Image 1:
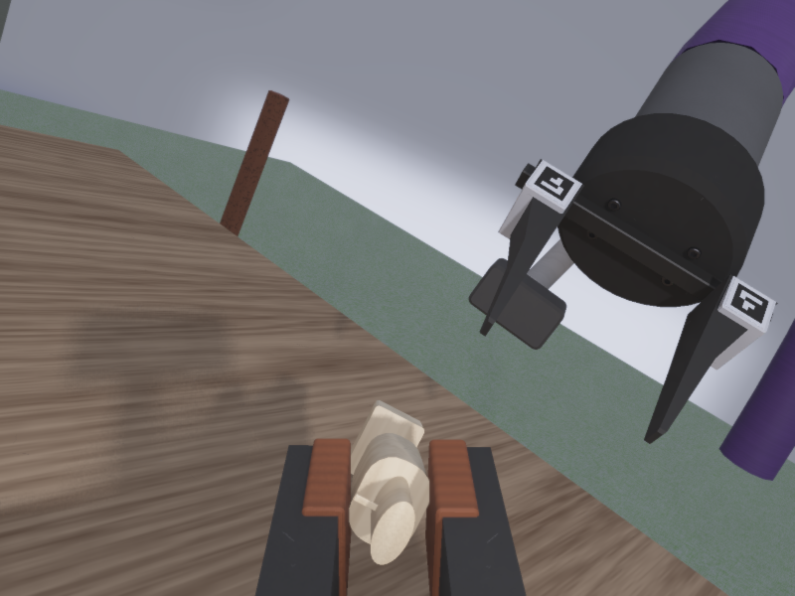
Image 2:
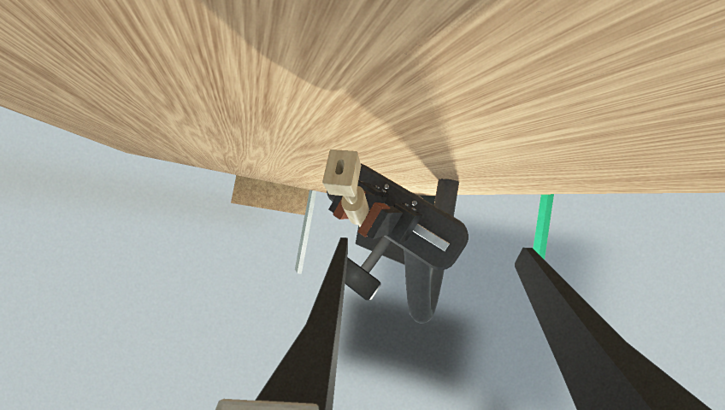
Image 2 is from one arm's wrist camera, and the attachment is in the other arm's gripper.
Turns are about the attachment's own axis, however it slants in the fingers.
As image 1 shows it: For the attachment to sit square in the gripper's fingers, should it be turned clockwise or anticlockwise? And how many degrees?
Anticlockwise, 27 degrees

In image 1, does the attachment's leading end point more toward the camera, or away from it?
Away

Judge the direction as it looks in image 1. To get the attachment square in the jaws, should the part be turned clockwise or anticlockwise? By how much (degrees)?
Anticlockwise, 27 degrees
